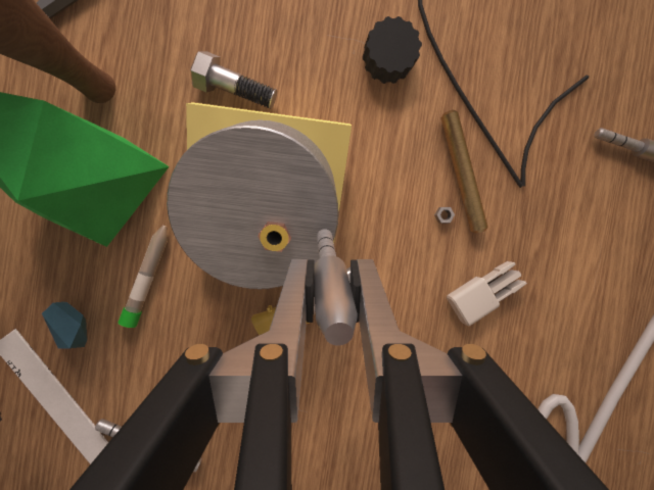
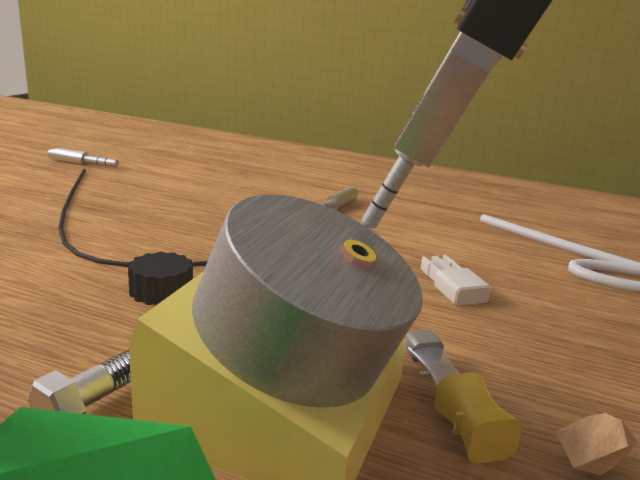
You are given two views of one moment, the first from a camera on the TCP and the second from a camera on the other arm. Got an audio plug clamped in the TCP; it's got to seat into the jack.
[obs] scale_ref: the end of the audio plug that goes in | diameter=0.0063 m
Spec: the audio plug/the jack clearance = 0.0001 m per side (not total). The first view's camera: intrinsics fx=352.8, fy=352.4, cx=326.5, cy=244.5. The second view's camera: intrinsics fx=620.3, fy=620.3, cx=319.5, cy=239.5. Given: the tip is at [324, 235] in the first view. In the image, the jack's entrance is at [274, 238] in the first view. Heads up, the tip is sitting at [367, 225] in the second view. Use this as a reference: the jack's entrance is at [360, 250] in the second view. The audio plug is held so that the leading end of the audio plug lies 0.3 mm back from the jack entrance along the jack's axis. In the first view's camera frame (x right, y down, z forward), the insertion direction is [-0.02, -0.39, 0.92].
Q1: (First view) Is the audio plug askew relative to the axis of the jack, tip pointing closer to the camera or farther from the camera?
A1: Closer
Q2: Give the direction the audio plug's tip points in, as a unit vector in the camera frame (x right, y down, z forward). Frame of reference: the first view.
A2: [-0.07, -0.43, 0.90]
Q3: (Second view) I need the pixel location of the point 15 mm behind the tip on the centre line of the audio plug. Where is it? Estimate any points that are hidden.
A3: [387, 192]
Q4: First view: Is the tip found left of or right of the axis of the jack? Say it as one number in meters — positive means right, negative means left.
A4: +0.0206
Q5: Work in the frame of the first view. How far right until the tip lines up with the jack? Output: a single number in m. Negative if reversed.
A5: -0.0206
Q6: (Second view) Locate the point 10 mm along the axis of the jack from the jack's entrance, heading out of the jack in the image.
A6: [373, 227]
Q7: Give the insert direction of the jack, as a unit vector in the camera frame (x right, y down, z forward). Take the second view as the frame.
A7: [-0.40, 0.79, 0.46]
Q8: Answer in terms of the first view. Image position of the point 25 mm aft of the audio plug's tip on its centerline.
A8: [328, 263]
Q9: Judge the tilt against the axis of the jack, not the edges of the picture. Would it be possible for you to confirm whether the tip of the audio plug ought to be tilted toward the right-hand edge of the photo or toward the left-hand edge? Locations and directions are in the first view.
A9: It ought to be tilted toward the right-hand edge.
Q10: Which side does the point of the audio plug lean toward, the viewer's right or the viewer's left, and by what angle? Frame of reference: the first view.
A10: The viewer's left, 3°
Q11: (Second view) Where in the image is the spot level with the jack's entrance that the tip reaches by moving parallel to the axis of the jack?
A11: [367, 225]
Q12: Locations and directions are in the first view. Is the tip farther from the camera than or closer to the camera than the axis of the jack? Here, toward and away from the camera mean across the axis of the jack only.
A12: Closer
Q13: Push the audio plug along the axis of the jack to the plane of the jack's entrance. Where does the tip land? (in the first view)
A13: [324, 234]
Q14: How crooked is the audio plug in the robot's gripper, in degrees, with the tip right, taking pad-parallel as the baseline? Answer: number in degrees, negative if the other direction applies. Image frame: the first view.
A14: -4
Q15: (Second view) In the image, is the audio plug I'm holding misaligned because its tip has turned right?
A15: No
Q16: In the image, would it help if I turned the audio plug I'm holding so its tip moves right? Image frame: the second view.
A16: Yes
